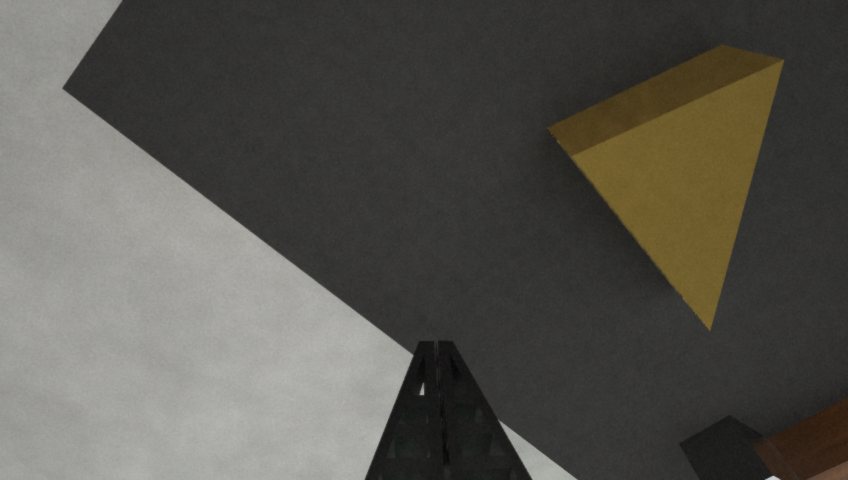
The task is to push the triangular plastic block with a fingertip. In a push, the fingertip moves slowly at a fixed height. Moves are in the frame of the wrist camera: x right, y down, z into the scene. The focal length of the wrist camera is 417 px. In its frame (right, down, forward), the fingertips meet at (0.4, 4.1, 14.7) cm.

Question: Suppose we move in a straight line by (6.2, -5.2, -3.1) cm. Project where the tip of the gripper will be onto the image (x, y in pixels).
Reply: (661, 199)

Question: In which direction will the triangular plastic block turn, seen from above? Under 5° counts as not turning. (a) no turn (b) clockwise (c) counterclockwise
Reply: a

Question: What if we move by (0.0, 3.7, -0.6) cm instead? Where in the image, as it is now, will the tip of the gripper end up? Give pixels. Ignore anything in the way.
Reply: (435, 467)

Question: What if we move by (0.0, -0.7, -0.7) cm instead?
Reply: (435, 339)
